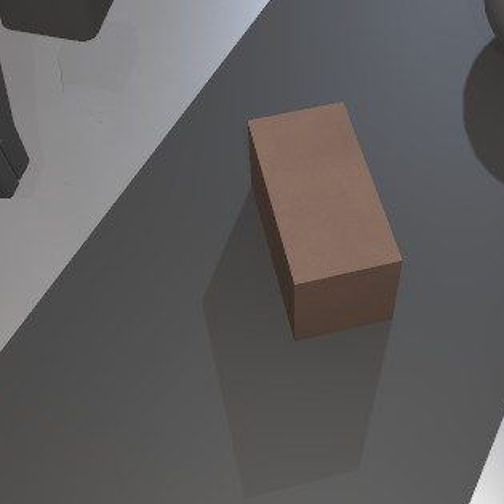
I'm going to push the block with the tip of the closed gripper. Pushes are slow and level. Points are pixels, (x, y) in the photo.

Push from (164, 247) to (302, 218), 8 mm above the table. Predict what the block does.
It slides, and turns clockwise by about 25° (seen from above).
